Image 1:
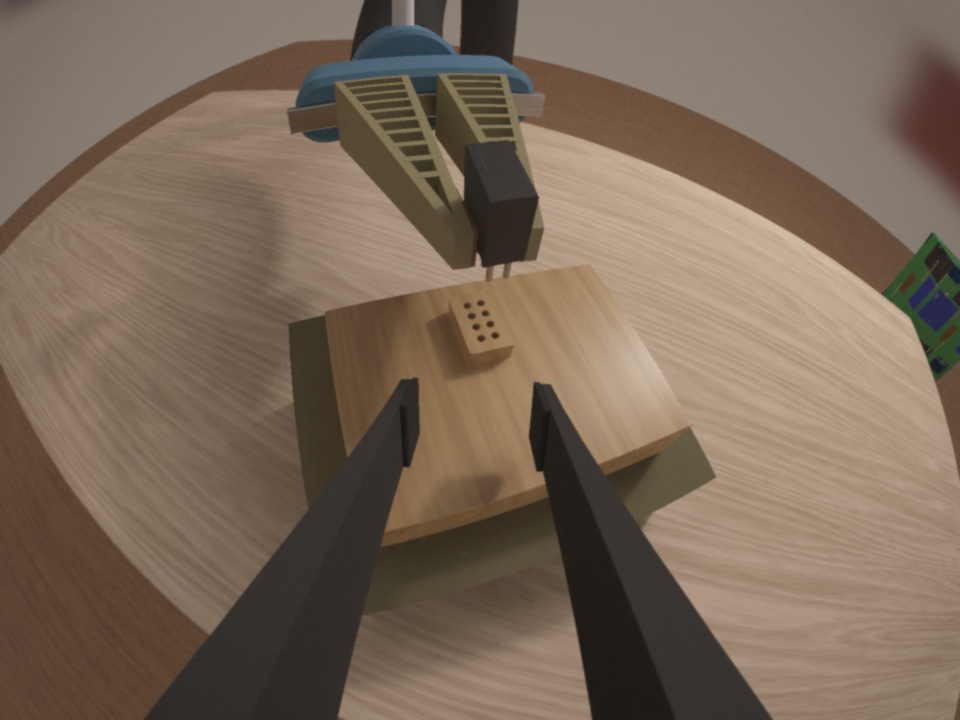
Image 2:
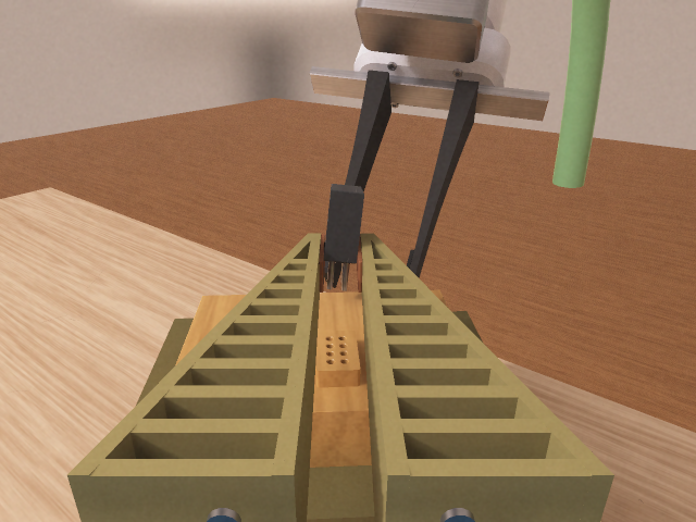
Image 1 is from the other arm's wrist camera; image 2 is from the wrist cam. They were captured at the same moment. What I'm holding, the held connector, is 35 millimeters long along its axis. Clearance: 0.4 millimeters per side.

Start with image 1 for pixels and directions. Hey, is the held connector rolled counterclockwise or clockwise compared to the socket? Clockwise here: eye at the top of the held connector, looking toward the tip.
clockwise
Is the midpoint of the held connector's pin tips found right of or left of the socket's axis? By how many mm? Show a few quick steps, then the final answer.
Tip at (490, 256), socket at (480, 319)
Gap along the axis ≈ 28.8 mm
Pushed straight in, it lands at (480, 319)
Its miss has a component of 0.4 px left
Scale that way ≈ 2.87 px/mm
Offset = 0.4 / 2.87 = 0.1 mm
Final answer: 0.1 mm left
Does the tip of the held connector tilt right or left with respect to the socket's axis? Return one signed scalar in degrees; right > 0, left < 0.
1
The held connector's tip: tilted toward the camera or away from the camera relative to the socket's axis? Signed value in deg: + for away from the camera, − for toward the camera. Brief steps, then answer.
If it were straight, the held connector would be seen about 50° from end-on
It's seen about 37° from end-on
Its top leans 50 - 37 = 13° toward the camera, so its tip points away from the camera
Final answer: 13
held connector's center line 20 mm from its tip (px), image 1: (495, 210)
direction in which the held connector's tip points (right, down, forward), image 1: [-0.05, 0.37, 0.93]
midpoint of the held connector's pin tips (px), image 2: (336, 283)
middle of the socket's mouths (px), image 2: (336, 349)
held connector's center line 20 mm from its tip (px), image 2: (342, 229)
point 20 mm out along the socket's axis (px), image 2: (336, 304)
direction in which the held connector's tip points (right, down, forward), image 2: [-0.11, 0.97, 0.22]
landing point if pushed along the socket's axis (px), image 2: (336, 349)
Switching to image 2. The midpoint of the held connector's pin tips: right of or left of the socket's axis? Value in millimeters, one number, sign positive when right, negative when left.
0.0
